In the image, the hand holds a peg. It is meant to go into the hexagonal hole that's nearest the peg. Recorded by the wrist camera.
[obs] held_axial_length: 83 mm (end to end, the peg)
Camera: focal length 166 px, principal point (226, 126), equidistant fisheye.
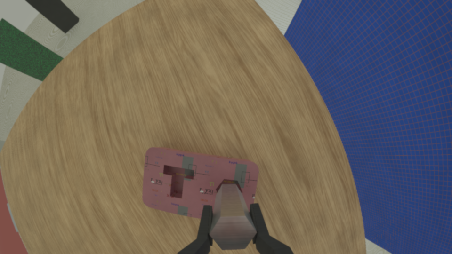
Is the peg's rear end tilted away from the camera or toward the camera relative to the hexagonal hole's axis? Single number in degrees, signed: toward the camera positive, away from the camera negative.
0

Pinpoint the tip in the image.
(229, 194)

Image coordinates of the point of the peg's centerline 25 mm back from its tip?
(229, 202)

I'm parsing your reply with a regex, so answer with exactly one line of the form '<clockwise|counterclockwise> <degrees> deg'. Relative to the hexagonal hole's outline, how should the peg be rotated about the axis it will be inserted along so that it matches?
clockwise 9 deg

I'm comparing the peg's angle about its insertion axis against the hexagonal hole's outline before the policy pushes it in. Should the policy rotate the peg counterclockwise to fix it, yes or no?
No.

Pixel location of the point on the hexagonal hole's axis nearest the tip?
(229, 193)

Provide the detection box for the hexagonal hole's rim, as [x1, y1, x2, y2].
[216, 179, 242, 202]

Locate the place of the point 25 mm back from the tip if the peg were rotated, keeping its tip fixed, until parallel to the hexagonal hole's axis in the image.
(229, 202)

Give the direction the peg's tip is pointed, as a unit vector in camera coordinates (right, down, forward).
[-0.01, 0.12, 0.99]

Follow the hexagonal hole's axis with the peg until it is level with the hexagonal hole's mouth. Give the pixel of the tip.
(228, 191)

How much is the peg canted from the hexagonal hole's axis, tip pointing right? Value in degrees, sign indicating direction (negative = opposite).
0

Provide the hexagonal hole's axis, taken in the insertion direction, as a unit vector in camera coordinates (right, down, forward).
[-0.01, 0.12, 0.99]

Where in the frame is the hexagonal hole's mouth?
(229, 191)
